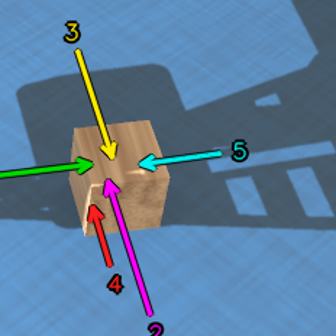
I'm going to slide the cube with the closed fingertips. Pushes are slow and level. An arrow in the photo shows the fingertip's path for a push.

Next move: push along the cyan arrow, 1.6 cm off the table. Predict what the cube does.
It slides along with almost no turn.
